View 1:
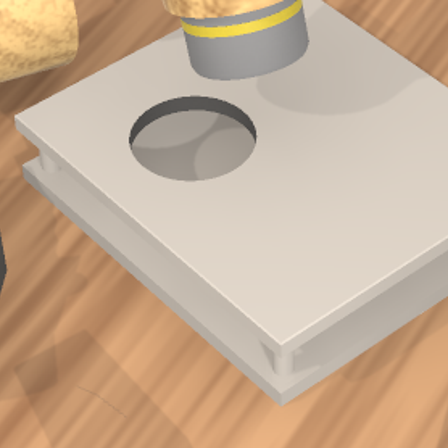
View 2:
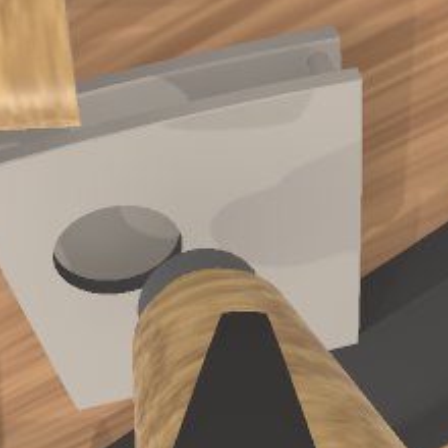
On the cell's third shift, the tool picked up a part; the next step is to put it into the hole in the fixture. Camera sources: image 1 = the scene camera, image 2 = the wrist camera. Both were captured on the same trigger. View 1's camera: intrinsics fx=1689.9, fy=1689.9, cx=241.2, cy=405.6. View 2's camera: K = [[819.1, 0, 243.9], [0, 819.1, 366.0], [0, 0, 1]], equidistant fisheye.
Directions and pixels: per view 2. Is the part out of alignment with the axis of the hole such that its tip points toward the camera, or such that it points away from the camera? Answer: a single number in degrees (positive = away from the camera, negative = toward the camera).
21

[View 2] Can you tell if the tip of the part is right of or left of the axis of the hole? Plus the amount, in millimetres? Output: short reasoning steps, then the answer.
Tip at (199, 302), hole at (118, 252)
Gap along the axis ≈ 18.2 mm
Pushed straight in, it lands at (186, 244)
Its miss has a component of 68.4 px right
Scale that way ≈ 4.11 px/mm
Offset = 68.4 / 4.11 = 16.6 mm
Final answer: 16.6 mm right

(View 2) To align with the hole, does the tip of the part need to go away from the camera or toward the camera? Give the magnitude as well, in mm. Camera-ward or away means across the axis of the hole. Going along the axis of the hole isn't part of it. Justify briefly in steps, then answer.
View 2: tip at (199, 302), hole at (118, 252)
View 1: tip at (250, 57), hole at (192, 137)
Let g be the gap along the axis, d the offset away from view 2's camera, and s the offset to the right in view 2
s ≈ 16.7 mm
In view 2 it looks 14.4 mm out along the axis: 0.75 g + 0.67 d - 0.04 s = 14.4
In view 1 it looks 18.6 mm out along the axis: 0.75 g - 0.55 d + 0.36 s = 18.6
Solving: g = 18.3 mm, d = 2.0 mm
Final answer: 2.0 mm toward
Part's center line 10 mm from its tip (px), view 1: (242, 18)
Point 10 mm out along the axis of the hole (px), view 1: (191, 106)
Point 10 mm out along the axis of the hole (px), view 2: (123, 283)
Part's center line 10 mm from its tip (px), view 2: (208, 324)
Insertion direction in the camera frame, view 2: [-0.21, -0.82, 0.53]
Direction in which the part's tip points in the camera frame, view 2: [-0.23, -0.57, 0.79]
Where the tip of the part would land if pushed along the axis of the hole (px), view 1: (251, 115)

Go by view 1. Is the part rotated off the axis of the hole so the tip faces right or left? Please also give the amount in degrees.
9° right

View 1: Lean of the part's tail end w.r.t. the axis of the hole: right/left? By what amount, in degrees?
9° left
